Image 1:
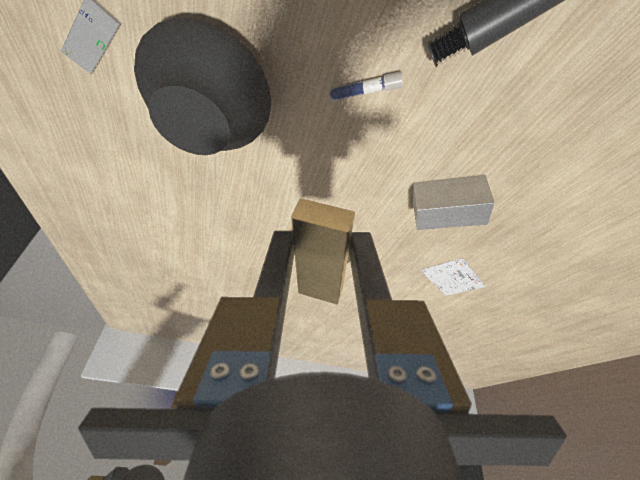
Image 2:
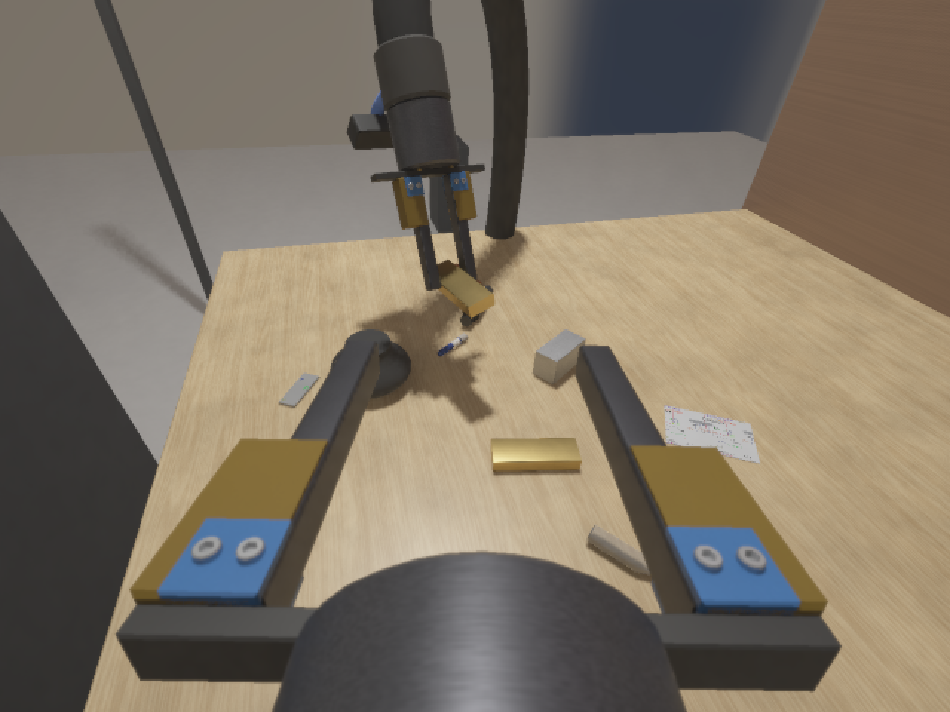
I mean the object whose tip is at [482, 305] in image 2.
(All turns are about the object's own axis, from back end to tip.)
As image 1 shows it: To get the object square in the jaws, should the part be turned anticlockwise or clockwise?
anticlockwise
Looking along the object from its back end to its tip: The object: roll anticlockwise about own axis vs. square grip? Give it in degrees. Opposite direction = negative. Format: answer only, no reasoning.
-17
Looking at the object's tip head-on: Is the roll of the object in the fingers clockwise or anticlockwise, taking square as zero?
anticlockwise
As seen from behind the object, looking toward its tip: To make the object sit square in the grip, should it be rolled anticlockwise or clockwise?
anticlockwise
